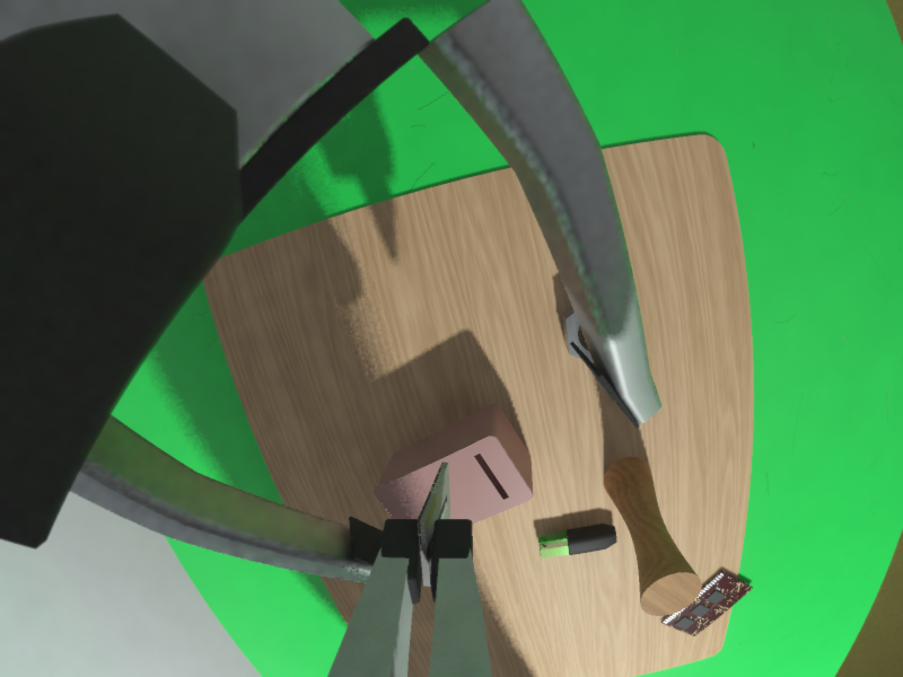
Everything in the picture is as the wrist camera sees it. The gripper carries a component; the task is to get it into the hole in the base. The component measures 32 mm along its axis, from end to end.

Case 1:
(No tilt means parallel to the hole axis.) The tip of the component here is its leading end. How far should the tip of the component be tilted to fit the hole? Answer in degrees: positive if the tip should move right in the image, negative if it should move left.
-3°
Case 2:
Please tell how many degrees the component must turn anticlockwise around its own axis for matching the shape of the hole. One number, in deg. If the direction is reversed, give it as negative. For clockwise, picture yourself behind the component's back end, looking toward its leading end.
30
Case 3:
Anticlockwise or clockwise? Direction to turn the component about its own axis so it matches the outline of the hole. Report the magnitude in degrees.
30° anticlockwise
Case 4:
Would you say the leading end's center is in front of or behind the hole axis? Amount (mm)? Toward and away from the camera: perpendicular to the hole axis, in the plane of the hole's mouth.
14.2 mm in front
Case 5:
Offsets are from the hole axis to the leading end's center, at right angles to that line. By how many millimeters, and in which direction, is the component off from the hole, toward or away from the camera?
14.2 mm toward the camera
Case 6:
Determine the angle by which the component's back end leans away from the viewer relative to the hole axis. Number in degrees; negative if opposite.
-1
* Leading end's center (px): [446, 493]
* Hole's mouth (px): [492, 477]
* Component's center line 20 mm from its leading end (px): [433, 529]
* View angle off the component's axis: 35°
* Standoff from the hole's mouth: 37.0 mm
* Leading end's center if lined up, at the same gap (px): [486, 533]
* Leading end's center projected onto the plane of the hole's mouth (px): [459, 441]
